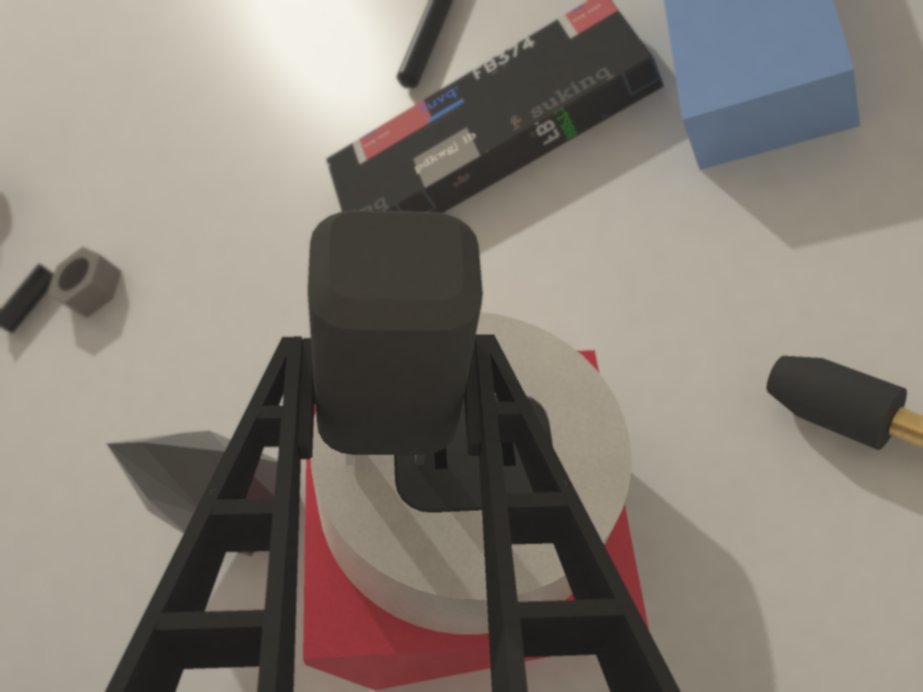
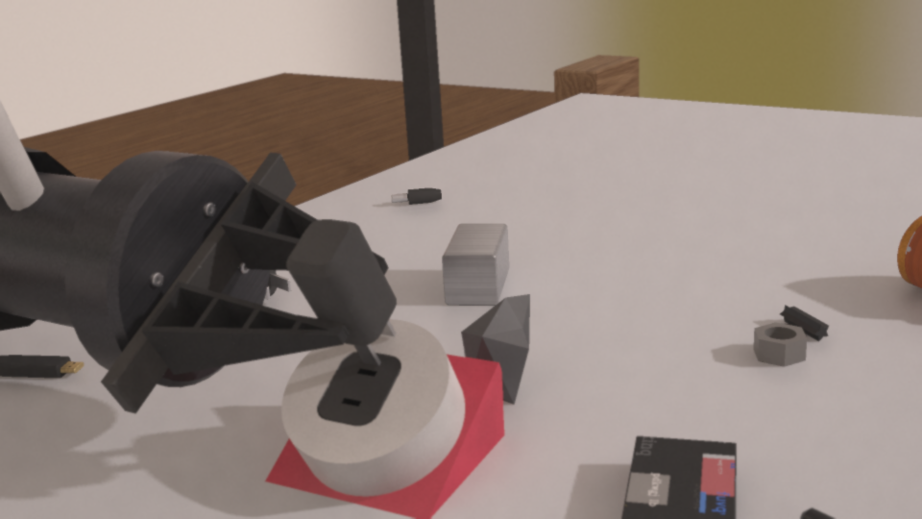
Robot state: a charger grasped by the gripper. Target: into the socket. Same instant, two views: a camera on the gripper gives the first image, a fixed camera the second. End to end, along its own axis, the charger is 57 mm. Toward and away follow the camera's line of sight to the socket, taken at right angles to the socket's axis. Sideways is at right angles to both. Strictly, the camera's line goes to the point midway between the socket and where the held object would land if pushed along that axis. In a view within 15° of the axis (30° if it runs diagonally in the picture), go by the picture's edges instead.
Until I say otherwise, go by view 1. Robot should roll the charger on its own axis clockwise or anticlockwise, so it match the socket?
anticlockwise

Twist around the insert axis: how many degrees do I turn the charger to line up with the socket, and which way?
2°, counterclockwise

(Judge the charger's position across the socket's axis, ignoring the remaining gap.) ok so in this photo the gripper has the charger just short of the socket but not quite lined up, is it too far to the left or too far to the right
too far to the left

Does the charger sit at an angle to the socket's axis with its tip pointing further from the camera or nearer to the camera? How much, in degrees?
0°

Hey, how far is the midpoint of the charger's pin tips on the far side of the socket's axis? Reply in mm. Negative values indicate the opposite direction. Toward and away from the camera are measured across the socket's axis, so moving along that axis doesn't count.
-1.5

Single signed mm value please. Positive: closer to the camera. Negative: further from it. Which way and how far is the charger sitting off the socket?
1.5

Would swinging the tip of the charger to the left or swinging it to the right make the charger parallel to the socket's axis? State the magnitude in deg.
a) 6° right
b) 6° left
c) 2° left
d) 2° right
d

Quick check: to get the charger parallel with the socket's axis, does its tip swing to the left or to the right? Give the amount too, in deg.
2° right

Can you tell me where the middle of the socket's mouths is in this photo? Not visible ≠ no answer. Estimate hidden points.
(474, 450)

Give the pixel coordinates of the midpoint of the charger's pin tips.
(384, 450)

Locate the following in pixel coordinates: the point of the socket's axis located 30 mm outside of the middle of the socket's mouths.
(487, 363)

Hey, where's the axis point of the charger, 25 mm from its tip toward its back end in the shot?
(388, 379)

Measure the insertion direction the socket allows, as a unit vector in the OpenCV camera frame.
[-0.05, 0.56, 0.83]

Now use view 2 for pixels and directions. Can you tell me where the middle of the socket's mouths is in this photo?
(359, 387)

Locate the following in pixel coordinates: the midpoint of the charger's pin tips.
(380, 348)

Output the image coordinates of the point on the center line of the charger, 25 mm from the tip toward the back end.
(355, 304)

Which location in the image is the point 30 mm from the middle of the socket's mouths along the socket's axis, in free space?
(328, 332)

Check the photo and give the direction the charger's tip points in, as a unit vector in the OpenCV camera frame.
[0.28, 0.65, 0.71]

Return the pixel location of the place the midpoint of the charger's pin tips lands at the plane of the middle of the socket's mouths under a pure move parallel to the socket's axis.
(380, 349)

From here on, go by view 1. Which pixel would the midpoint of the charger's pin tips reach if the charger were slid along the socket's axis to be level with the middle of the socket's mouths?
(384, 451)
